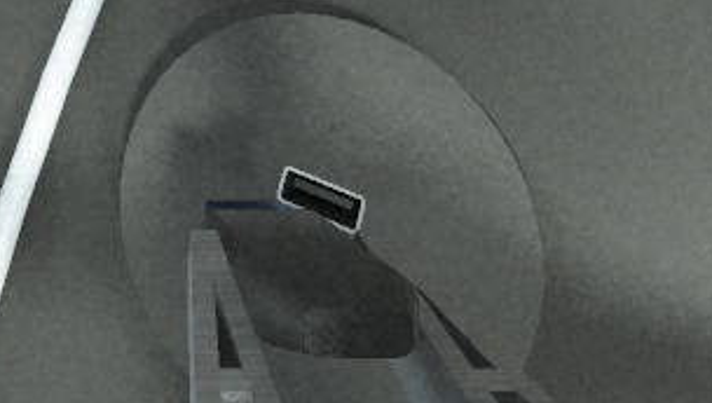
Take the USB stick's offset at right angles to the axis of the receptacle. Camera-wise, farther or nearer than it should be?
Farther

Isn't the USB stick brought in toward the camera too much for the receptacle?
No

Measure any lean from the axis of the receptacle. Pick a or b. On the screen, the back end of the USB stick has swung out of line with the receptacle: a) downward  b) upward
a

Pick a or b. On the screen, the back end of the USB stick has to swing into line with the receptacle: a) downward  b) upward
b

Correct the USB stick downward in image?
No

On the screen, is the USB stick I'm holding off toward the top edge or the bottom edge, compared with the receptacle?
bottom

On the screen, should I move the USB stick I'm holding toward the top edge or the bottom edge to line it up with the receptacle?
top

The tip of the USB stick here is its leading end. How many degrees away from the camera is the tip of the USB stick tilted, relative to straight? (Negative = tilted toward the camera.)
31.1°

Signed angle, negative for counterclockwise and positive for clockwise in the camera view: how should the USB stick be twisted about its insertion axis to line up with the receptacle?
19.4°

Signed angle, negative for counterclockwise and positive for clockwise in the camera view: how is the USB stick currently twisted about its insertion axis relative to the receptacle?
-19.4°

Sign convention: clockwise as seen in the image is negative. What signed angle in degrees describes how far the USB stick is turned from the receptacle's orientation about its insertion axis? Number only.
19.4
